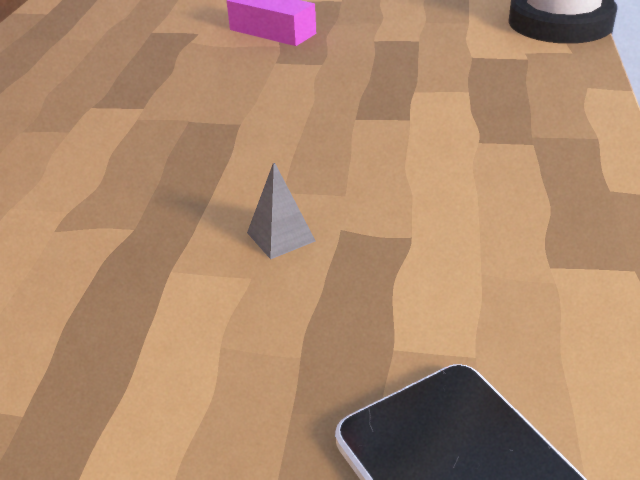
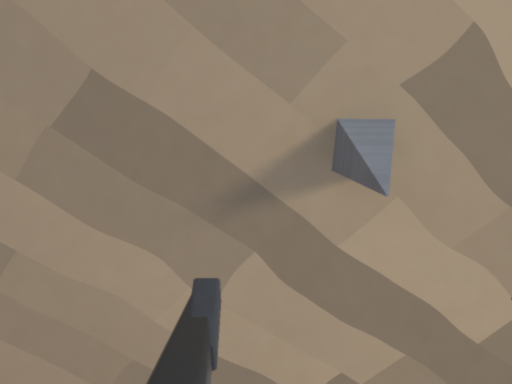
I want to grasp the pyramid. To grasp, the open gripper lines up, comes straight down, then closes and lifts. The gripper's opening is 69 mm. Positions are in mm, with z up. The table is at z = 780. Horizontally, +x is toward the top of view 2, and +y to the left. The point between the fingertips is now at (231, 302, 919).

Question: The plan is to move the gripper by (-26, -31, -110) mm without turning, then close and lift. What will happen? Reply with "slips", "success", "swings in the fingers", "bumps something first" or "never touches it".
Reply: success
